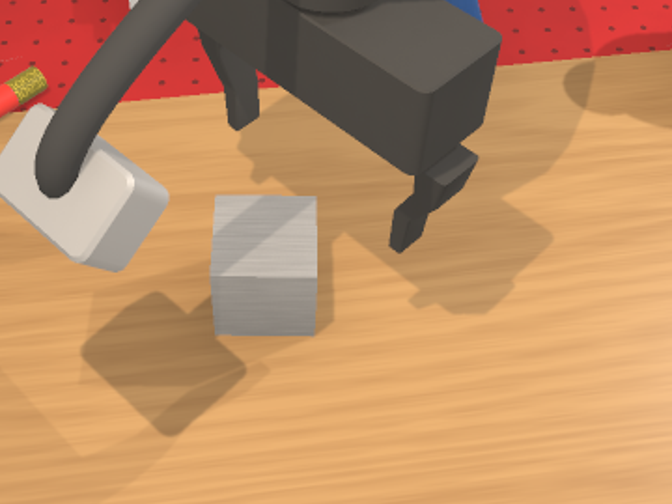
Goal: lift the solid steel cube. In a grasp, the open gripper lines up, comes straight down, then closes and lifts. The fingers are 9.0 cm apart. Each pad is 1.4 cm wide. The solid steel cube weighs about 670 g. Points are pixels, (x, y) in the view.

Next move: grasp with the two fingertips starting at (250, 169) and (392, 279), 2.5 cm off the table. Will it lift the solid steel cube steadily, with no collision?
No
